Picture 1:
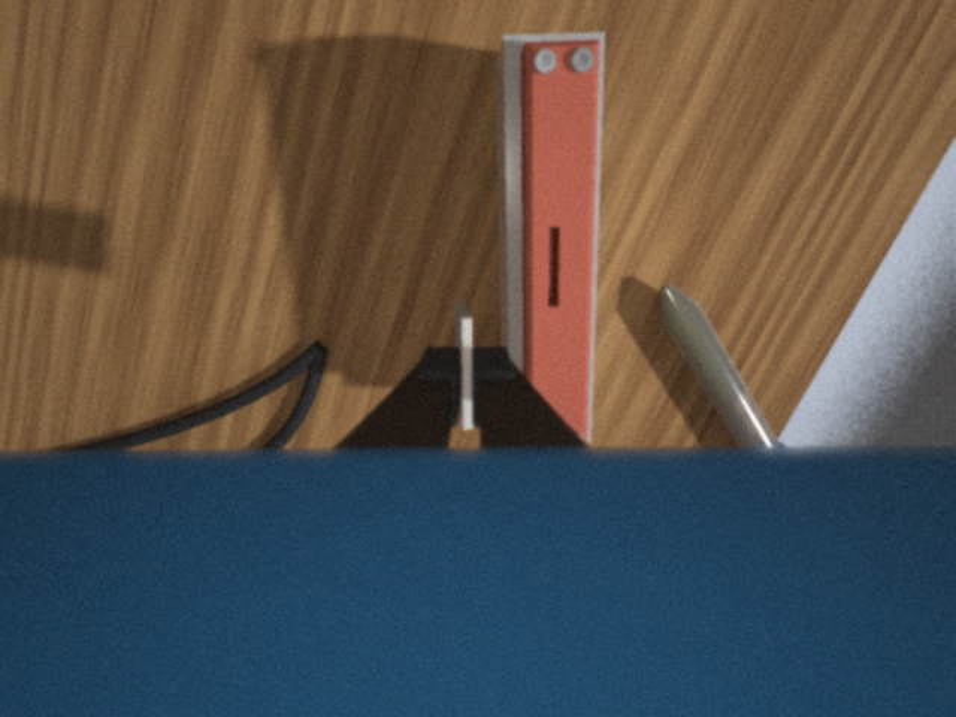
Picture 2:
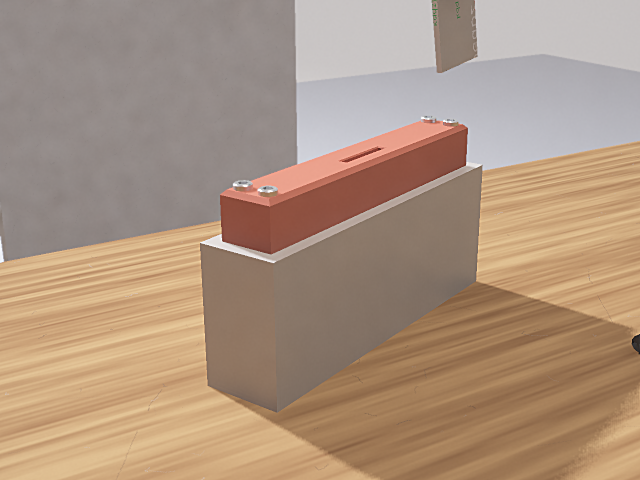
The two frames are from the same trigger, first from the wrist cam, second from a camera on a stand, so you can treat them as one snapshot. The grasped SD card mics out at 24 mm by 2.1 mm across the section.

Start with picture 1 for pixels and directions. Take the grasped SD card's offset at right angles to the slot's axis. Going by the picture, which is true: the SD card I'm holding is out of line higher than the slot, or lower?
lower
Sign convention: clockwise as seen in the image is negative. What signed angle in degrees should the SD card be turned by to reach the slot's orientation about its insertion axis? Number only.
2
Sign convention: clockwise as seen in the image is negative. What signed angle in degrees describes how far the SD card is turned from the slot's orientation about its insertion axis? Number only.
-2
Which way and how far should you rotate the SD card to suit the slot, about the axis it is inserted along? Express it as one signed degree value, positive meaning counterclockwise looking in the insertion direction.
+2°
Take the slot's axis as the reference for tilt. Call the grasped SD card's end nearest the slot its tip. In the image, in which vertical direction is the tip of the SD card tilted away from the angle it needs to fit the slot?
Down
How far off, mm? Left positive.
29 mm
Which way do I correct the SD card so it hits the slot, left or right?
right
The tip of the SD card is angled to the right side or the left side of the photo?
It is angled to the left side.
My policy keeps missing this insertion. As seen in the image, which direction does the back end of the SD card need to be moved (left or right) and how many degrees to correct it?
Left, 4 degrees
